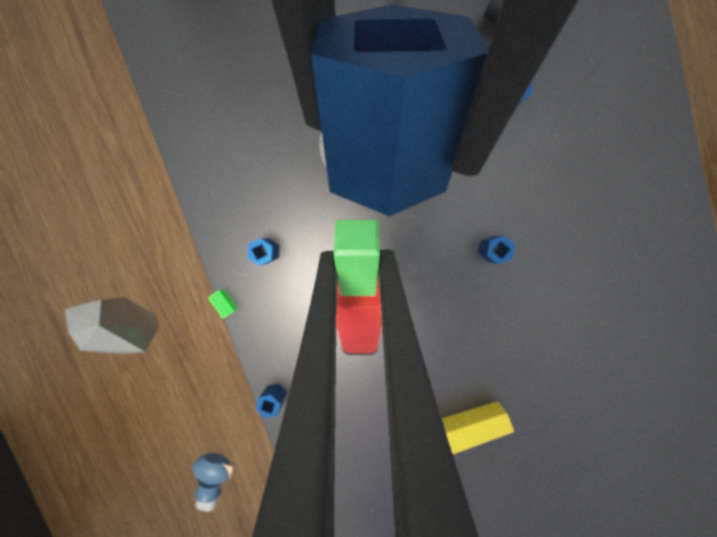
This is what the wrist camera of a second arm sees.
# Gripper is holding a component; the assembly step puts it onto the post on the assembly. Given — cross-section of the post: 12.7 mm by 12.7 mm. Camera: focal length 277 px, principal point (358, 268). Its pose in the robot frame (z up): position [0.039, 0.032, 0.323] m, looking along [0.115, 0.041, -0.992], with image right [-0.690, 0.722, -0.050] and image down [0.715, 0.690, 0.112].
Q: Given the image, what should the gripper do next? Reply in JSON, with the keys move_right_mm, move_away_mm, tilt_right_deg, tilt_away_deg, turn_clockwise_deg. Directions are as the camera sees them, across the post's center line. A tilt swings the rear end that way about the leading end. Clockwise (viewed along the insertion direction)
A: {"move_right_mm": -6.8, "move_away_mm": -3.5, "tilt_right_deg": 0, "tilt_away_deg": -2, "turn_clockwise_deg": 0}

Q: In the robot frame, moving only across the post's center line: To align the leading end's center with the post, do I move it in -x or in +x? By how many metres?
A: +x, 0.0066 m

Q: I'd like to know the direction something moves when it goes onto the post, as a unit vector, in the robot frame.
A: [0.45, 0.40, -0.80]

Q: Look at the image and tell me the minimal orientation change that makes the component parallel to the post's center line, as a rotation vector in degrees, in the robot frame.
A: [-2, 2, 0]

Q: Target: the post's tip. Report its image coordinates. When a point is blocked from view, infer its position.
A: (356, 234)

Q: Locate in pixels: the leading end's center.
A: (386, 171)

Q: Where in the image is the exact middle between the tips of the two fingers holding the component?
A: (390, 141)

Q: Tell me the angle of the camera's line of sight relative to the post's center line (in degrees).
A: 38 degrees

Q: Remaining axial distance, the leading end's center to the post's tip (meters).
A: 0.0190 m

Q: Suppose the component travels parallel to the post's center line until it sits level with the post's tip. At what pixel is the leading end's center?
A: (381, 225)
